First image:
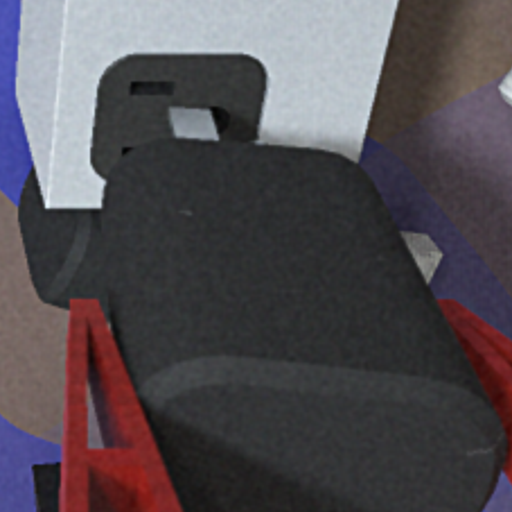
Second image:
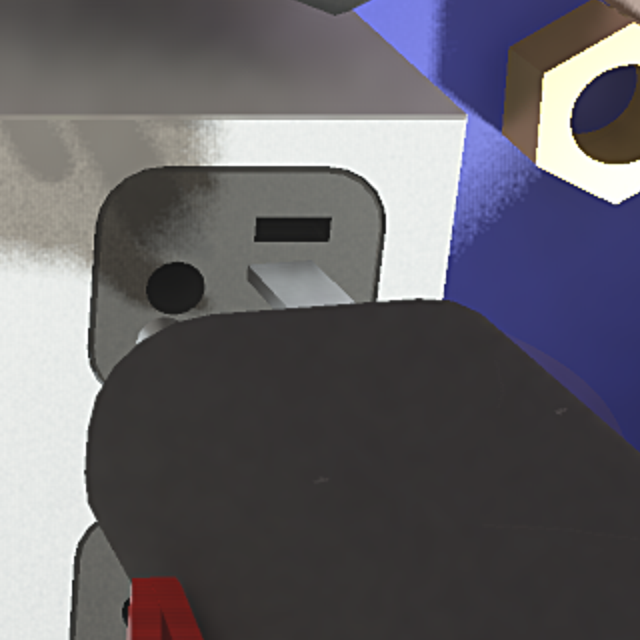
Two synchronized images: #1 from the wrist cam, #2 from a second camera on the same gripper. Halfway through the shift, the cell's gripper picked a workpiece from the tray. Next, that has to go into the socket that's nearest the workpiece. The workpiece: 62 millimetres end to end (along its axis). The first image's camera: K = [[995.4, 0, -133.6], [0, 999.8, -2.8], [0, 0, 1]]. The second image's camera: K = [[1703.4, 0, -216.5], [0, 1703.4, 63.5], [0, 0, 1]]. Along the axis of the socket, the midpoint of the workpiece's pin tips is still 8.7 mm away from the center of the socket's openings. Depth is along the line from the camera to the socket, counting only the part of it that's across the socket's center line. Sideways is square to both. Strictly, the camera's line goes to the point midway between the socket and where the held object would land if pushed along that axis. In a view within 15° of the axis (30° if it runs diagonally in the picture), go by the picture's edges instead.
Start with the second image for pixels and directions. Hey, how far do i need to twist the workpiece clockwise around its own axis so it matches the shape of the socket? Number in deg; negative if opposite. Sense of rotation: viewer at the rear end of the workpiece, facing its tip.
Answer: 0

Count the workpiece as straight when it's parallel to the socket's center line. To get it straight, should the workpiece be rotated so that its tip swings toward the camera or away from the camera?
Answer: Away from the camera

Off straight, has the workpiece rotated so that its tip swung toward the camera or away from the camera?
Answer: Toward the camera

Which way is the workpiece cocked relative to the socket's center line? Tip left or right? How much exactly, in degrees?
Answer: 7° left
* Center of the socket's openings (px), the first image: (178, 121)
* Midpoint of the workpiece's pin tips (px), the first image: (216, 148)
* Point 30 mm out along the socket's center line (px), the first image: (238, 235)
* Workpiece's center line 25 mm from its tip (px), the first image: (245, 245)
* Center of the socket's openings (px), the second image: (234, 288)
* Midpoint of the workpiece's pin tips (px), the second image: (219, 332)
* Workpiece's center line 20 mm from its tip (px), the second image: (314, 448)
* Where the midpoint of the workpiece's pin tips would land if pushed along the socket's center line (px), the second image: (198, 291)
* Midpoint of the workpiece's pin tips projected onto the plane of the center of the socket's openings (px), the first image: (199, 119)

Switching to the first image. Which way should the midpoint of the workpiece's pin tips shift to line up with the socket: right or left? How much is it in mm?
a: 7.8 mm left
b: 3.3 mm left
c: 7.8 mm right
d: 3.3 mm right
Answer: b

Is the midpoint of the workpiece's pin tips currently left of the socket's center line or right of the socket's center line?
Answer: Right

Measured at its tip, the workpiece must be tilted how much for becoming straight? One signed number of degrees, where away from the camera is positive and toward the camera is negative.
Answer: -6°

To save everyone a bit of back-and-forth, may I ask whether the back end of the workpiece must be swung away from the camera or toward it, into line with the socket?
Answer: Away

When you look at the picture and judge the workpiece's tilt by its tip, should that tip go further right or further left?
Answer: The tip should go further left.

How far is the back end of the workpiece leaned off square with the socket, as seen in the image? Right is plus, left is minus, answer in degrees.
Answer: -7°
